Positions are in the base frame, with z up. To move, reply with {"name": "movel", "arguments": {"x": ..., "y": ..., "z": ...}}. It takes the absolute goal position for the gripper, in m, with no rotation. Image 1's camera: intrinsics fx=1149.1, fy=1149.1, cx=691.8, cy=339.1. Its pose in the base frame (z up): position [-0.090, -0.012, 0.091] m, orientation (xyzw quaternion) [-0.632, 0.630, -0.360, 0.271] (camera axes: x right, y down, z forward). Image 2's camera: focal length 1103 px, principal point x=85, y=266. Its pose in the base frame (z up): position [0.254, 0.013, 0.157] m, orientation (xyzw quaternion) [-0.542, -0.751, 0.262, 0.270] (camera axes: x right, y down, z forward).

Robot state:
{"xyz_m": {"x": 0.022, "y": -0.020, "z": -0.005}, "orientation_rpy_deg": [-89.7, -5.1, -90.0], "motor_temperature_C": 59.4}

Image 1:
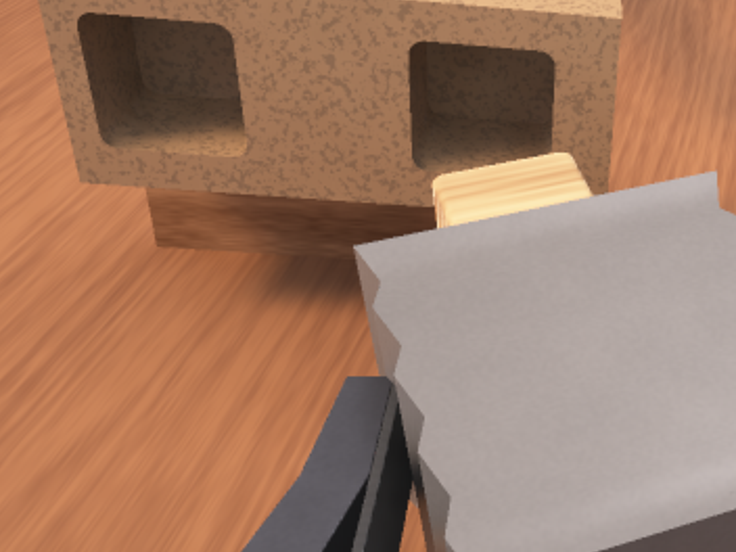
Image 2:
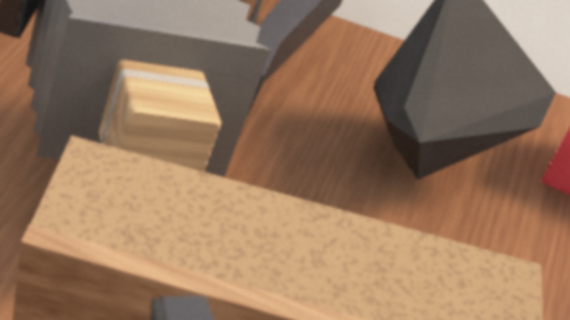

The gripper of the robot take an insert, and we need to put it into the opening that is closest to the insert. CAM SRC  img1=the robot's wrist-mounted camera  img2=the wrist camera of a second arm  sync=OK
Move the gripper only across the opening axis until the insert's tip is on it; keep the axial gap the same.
{"name": "movel", "arguments": {"x": 0.022, "y": -0.014, "z": -0.002}}

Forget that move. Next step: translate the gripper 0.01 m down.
{"name": "movel", "arguments": {"x": 0.022, "y": -0.020, "z": -0.015}}

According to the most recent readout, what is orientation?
[-89.7, -5.1, -90.0]
